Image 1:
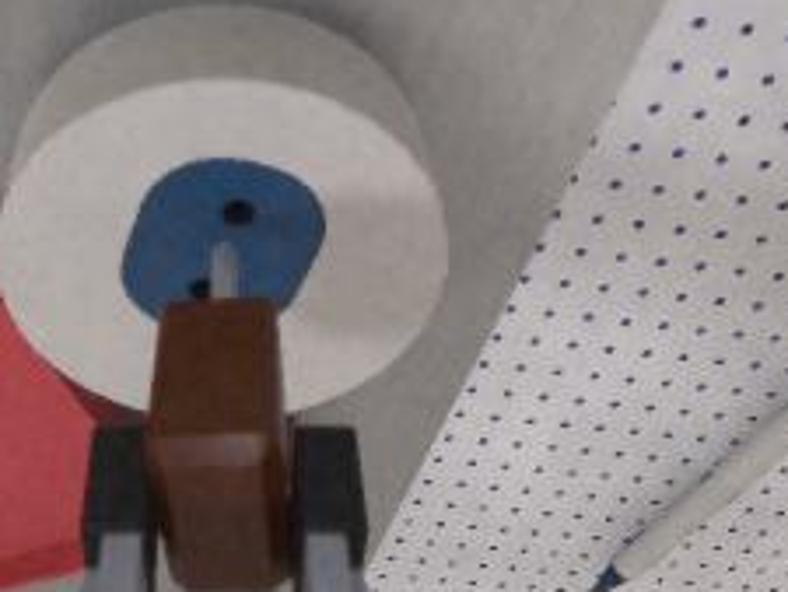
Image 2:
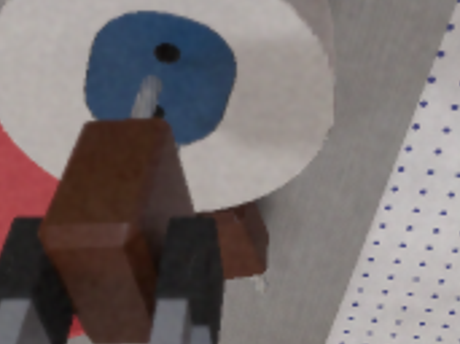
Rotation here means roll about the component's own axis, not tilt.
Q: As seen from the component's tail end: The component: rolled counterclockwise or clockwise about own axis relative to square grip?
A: Counterclockwise

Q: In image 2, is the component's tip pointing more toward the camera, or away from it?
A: Away

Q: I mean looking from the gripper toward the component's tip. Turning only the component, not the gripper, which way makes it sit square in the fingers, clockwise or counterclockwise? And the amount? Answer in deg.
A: Clockwise, 5 deg

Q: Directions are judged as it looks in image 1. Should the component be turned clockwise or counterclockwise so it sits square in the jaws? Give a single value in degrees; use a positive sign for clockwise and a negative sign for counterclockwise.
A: 5
